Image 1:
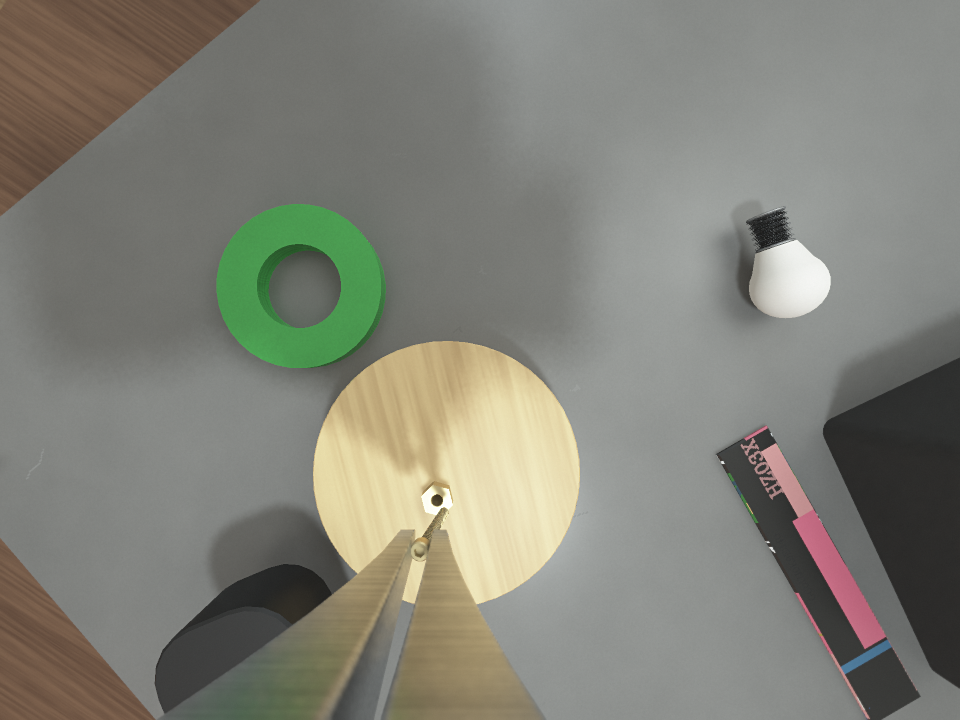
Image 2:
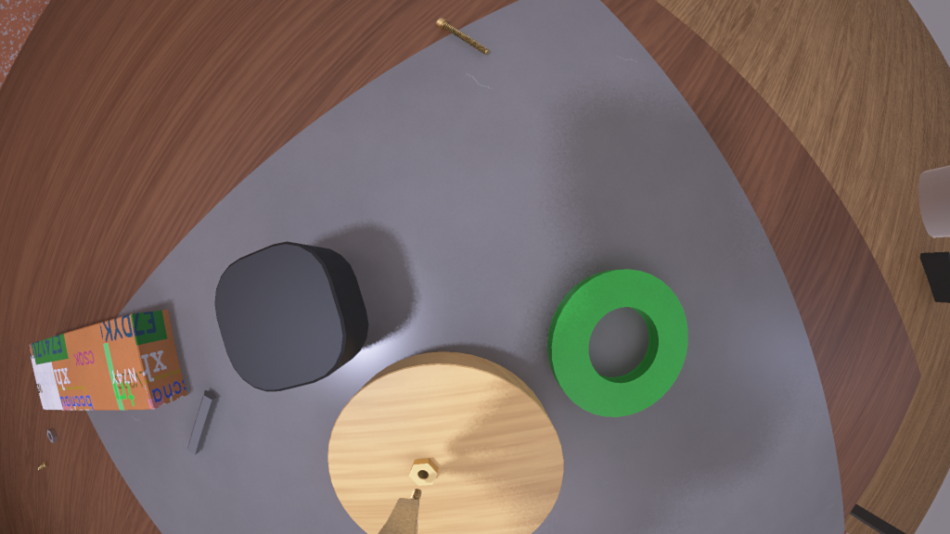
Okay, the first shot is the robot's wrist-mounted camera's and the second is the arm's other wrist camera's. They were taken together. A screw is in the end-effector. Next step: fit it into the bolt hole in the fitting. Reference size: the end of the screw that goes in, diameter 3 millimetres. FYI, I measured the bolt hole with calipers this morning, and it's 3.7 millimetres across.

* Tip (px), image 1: (444, 511)
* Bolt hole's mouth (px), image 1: (437, 500)
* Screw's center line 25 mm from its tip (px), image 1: (421, 549)
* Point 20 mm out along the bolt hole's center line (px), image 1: (431, 526)
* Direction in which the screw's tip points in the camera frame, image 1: [0.15, 0.00, 0.99]
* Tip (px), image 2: (417, 492)
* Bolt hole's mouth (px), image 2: (423, 474)
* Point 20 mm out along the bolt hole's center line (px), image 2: (415, 506)
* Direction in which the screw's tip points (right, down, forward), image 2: [-0.02, 0.16, 0.99]
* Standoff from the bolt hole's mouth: 7.5 mm
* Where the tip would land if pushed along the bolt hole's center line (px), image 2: (420, 481)
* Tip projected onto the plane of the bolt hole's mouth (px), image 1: (445, 503)
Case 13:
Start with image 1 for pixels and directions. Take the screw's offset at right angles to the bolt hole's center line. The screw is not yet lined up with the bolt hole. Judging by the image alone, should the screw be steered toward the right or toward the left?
Toward the left
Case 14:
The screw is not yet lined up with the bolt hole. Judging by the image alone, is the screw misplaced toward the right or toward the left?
Toward the right
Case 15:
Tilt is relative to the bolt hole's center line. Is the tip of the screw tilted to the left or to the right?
The tip is tilted to the right.
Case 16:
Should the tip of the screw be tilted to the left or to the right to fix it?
The tip should be tilted to the left.
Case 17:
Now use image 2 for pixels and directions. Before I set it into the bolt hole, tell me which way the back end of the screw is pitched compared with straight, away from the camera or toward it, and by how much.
Toward the camera by 9°
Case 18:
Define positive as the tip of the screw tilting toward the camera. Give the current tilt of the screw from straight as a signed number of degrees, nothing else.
-9
